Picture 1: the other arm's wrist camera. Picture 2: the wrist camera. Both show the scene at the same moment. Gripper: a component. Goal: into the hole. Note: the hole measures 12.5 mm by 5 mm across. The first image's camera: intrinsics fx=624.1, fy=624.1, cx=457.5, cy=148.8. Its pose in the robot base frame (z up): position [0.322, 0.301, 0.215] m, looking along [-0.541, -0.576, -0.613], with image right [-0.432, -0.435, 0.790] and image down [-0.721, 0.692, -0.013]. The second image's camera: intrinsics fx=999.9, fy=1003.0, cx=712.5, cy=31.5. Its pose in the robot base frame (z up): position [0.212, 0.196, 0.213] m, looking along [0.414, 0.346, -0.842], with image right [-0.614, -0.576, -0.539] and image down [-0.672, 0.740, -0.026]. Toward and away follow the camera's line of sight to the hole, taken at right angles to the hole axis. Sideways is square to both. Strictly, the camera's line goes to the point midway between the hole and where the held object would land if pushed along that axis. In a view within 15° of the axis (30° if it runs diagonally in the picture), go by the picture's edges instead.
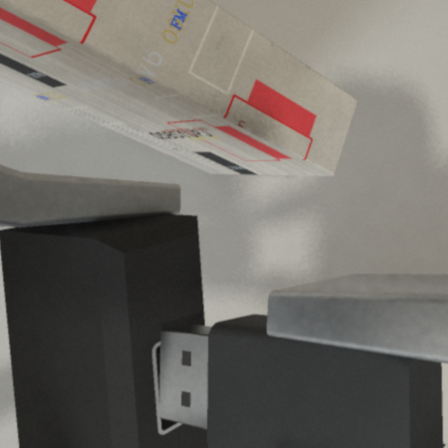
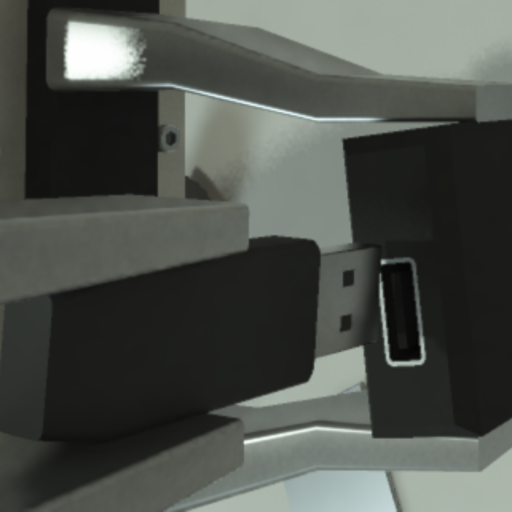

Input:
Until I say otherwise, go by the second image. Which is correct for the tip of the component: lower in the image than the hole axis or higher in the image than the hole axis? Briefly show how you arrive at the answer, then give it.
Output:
Tip at (367, 291), hole at (401, 311)
Gap along the axis ≈ 3.2 mm
Pushed straight in, it lands at (383, 286)
Its miss has a component of 30.0 px toward the top of the picture
Scale that way ≈ 7.87 px/mm
Offset = 30.0 / 7.87 = 3.8 mm
Answer: higher

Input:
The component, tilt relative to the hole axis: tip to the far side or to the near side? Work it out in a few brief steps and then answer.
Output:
Tip at (367, 291)
30 mm back along its center line: (148, 337)
If it were straight, that would be at (163, 356)
The difference has a component of 11.5 px to the far side
At about 7.63 px/mm, that's 11.5 / 7.63 = 1.5 mm
Its tail end leans asin(1.5 / 30) = 3° that way, so its tip points to the near side
Answer: near side

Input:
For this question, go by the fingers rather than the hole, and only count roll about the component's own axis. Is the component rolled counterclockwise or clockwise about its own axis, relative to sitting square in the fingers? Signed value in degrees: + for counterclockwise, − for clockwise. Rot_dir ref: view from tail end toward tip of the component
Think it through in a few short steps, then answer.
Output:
Across its tip, its midline runs from (364, 339) to (369, 243)
Square in the fingers, that would run from (364, 339) to (369, 243)
So it's rolled about 0°
Answer: 0

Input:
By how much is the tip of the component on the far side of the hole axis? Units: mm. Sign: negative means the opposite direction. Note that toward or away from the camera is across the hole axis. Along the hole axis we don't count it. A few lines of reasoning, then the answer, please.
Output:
The second image: tip at (367, 291), hole at (401, 311)
The first image: tip at (173, 369), hole at (172, 382)
Let g be the gap along the axis, d the offset away from the second image's camera, and s the offset downward in the second image
s ≈ -3.8 mm
In the second image it looks 3.2 mm out along the axis: 0.63 g + 0.78 d + 0.02 s = 3.2
In the first image it looks -0.6 mm out along the axis: 0.69 g - 0.52 d + 0.51 s = -0.6
Solving: g = 3.2 mm, d = 1.6 mm
Answer: 1.6

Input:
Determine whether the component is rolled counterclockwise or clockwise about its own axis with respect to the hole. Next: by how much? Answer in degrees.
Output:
clockwise, 9 degrees

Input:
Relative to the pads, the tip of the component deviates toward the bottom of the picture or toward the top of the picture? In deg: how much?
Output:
down, 3 degrees

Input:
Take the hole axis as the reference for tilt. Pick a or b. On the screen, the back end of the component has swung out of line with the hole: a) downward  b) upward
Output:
b

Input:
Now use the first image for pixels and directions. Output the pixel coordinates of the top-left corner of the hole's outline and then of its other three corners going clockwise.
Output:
(155, 347), (183, 335), (189, 415), (161, 432)

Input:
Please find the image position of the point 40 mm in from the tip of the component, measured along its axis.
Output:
(411, 410)

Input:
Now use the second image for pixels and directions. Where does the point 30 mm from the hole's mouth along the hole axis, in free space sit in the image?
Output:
(211, 381)

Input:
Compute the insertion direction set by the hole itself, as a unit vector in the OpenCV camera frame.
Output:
[0.34, 0.03, 0.94]

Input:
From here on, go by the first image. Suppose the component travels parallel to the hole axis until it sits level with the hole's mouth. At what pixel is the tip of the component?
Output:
(157, 366)
